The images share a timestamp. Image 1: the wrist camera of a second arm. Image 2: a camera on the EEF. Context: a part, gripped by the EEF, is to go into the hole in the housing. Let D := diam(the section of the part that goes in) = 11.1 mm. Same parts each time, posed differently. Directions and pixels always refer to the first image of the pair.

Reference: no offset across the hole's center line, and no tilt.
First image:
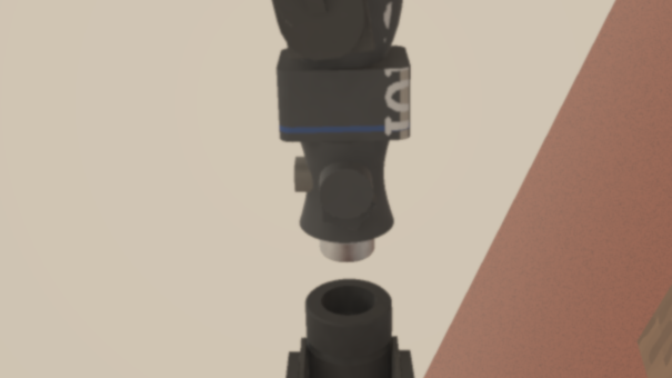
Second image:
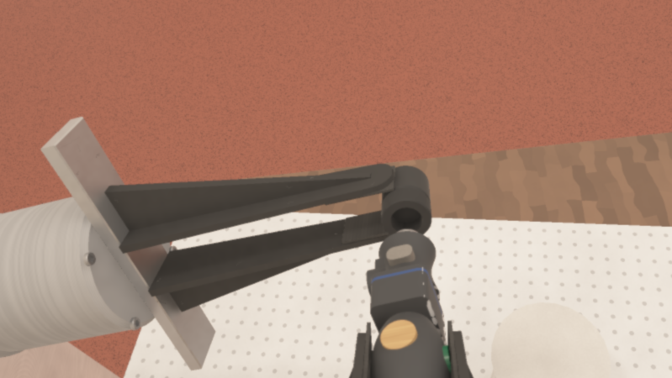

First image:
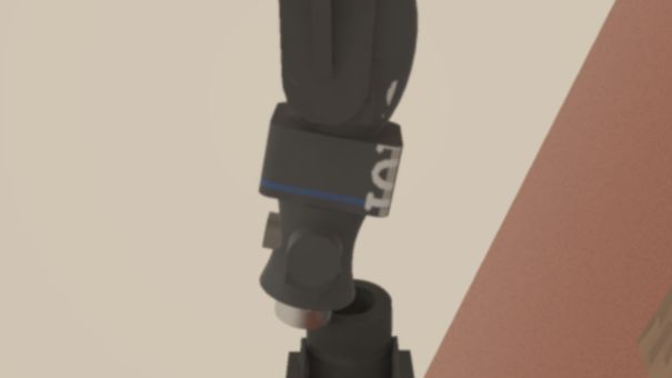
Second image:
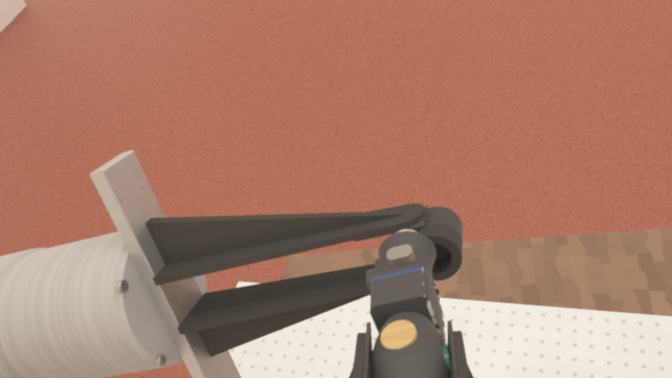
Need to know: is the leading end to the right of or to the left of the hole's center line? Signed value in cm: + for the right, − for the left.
-0.94
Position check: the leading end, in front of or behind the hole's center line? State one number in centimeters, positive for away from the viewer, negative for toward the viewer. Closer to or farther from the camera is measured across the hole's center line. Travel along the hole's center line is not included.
-0.68
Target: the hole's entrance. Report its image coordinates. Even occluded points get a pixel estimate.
(348, 300)

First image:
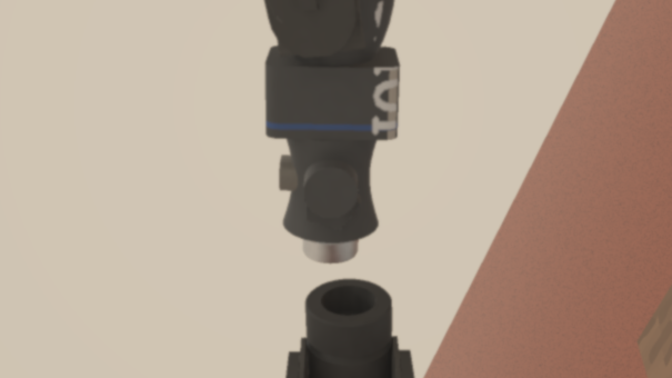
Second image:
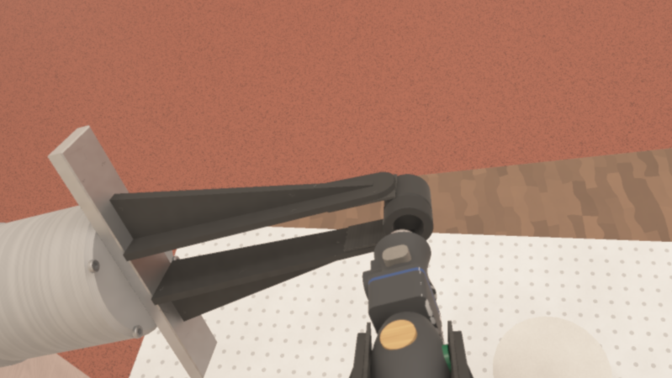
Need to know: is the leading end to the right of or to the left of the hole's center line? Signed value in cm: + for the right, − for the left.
-0.34
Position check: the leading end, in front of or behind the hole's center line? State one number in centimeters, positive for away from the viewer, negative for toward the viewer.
-0.15
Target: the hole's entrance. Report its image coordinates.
(348, 300)

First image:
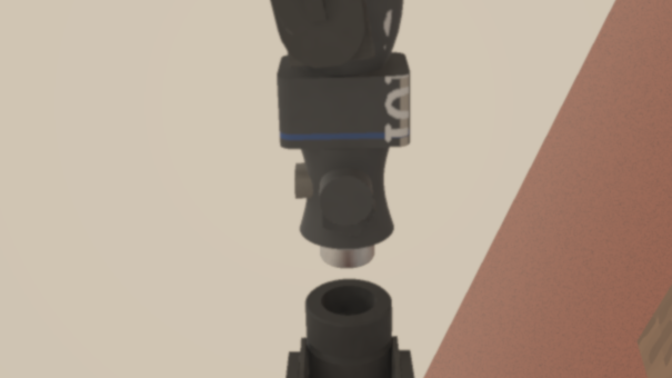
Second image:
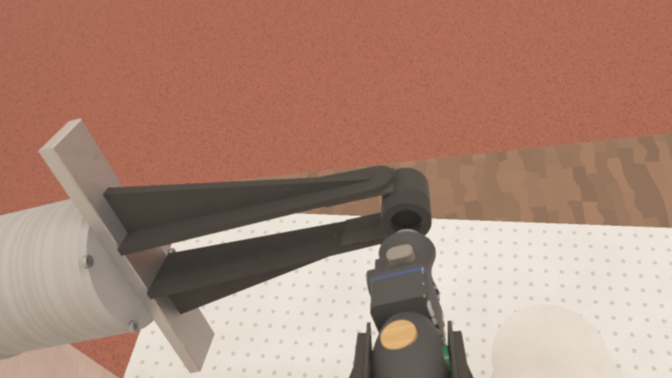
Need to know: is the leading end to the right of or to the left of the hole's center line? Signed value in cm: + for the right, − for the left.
0.00
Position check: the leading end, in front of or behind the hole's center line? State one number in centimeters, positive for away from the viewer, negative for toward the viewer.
+0.01
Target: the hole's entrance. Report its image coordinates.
(348, 300)
